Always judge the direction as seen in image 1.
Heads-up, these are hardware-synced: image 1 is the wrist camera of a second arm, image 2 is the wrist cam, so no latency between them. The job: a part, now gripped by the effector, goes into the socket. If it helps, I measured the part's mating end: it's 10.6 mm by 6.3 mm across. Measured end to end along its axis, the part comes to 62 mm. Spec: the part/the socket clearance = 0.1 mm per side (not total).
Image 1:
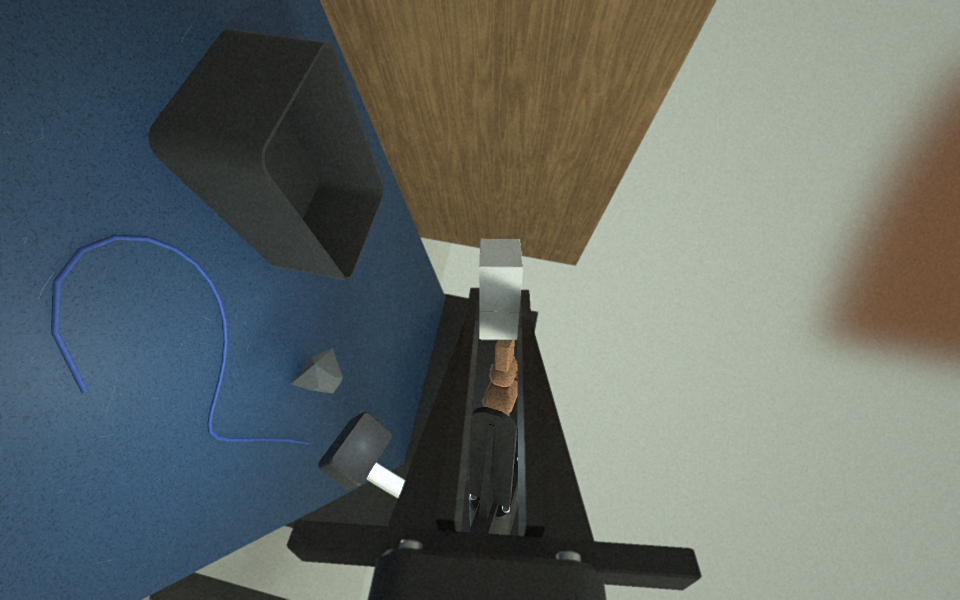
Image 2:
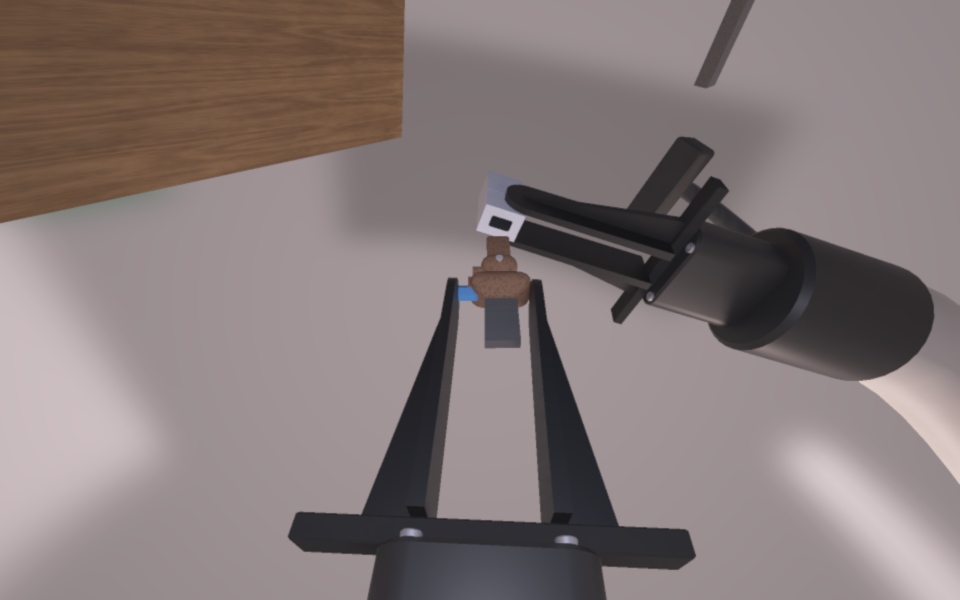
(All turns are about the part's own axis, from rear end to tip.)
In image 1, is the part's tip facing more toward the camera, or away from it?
Toward
